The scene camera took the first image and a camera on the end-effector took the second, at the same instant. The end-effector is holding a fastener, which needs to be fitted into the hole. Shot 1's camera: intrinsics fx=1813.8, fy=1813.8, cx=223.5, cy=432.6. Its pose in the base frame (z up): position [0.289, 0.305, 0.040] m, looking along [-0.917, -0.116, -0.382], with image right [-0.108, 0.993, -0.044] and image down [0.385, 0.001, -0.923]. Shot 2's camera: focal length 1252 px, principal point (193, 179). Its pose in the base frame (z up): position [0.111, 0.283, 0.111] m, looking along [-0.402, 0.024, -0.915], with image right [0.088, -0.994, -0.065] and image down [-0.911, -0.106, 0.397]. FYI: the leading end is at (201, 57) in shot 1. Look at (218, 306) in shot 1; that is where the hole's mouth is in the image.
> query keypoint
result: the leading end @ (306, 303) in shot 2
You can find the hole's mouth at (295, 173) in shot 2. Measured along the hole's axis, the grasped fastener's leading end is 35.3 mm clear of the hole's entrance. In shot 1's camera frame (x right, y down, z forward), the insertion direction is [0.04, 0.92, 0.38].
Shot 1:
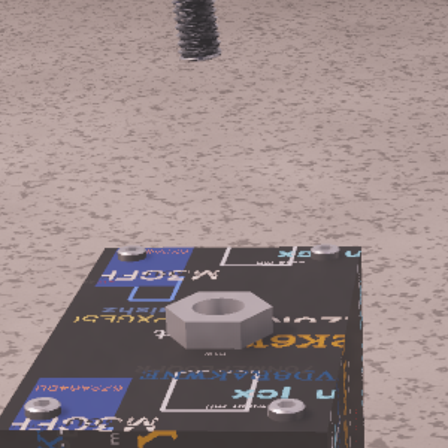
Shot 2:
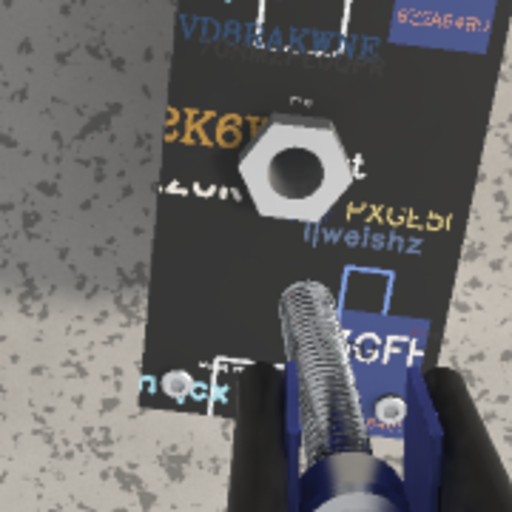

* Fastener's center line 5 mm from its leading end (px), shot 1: (196, 20)
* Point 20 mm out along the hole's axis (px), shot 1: (212, 168)
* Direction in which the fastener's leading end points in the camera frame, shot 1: [0.13, 0.92, 0.38]
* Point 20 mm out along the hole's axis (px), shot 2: (297, 240)
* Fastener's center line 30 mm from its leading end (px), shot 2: (343, 476)
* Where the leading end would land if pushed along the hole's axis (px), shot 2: (301, 173)
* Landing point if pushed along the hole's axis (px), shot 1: (213, 307)
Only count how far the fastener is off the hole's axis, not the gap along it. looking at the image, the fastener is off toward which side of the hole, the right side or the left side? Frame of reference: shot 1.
the left side
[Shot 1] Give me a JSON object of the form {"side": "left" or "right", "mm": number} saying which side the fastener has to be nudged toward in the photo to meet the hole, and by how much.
{"side": "right", "mm": 0.8}
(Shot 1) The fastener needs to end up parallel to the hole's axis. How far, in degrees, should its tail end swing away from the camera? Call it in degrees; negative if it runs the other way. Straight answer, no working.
0
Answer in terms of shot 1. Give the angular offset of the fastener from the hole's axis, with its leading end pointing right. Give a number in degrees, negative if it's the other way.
+5
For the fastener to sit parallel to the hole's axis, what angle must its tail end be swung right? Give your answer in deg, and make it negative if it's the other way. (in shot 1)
+5
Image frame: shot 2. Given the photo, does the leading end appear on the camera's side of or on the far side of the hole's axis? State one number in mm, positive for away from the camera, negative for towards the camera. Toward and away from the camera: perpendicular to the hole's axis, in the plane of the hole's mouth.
0.0
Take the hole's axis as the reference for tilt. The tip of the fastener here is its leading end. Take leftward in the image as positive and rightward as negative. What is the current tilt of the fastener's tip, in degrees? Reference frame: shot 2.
5°
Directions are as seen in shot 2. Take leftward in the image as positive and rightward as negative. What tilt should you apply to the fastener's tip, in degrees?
-5°
